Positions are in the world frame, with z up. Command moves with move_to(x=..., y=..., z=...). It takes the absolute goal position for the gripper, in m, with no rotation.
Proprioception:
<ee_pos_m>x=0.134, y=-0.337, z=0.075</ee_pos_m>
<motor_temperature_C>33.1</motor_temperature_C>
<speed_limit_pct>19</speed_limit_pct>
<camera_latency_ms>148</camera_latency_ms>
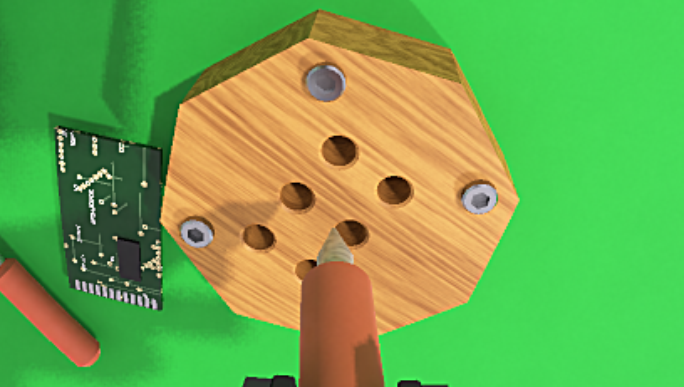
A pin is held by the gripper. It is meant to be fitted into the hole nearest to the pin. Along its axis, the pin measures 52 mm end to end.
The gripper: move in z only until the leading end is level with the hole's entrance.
move_to(x=0.134, y=-0.337, z=0.057)

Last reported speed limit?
19%

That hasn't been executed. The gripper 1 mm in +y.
move_to(x=0.134, y=-0.336, z=0.075)
